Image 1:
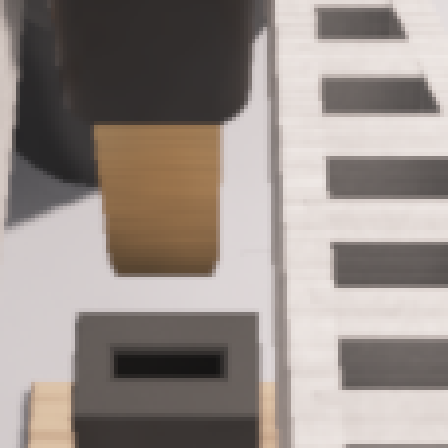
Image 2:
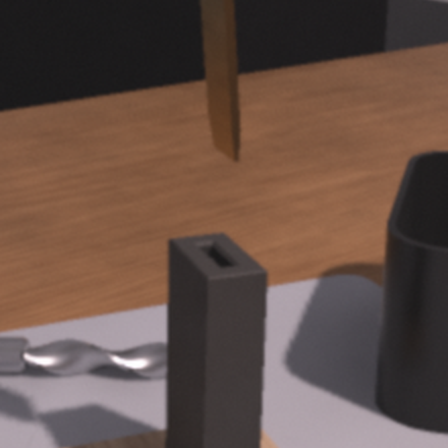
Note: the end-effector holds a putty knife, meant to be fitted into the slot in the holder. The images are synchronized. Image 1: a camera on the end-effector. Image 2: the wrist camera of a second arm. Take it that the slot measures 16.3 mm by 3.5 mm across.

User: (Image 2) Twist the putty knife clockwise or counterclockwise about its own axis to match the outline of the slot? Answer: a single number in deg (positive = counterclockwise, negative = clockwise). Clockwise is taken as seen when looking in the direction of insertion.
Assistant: 0.0
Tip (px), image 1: [164, 273]
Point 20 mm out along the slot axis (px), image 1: [164, 302]
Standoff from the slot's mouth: 0.026 m
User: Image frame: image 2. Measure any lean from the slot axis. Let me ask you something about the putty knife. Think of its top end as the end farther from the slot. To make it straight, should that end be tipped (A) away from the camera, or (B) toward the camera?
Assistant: A
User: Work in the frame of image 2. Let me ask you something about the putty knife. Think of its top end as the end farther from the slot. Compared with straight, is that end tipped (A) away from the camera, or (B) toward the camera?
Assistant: B
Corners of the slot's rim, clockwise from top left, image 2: [198, 243], [211, 241], [236, 264], [222, 266]
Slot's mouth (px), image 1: [166, 362]
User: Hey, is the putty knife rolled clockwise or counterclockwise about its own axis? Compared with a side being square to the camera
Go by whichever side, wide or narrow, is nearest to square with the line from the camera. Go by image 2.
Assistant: Counterclockwise
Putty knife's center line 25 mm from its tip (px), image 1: [161, 202]
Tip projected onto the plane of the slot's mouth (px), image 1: [167, 351]
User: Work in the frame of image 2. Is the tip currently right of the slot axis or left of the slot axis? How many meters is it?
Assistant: 0.002 m right
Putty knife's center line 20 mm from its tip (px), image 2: [221, 73]
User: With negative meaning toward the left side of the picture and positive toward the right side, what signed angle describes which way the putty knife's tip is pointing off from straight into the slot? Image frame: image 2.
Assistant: +4.9°
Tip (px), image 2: [226, 153]
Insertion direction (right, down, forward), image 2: [-0.06, 0.96, 0.29]
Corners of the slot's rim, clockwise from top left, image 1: [112, 350], [221, 350], [221, 374], [111, 374]
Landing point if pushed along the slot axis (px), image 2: [223, 253]
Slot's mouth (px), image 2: [216, 253]
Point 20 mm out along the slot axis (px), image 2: [219, 176]
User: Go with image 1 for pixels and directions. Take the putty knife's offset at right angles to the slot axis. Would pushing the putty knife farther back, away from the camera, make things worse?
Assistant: Yes
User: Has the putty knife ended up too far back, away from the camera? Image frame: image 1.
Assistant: Yes
